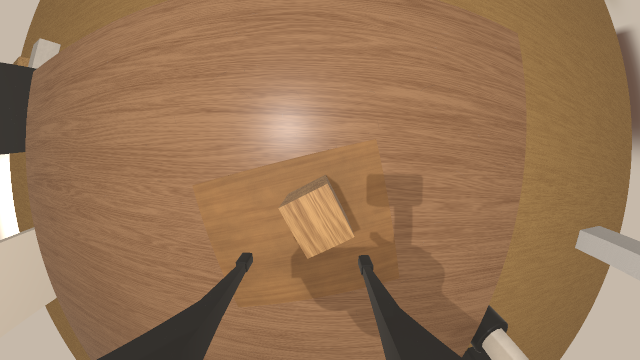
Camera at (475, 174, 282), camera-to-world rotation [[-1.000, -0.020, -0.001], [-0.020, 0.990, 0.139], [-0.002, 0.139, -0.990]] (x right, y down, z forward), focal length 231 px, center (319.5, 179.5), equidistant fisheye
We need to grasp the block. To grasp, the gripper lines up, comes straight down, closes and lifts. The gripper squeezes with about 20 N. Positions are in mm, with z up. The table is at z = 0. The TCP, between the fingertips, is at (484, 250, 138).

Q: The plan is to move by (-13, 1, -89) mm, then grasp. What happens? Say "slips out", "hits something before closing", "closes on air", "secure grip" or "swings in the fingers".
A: secure grip

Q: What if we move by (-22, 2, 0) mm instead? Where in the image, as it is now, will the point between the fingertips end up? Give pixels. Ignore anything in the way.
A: (336, 263)

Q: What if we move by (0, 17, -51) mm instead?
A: (308, 250)
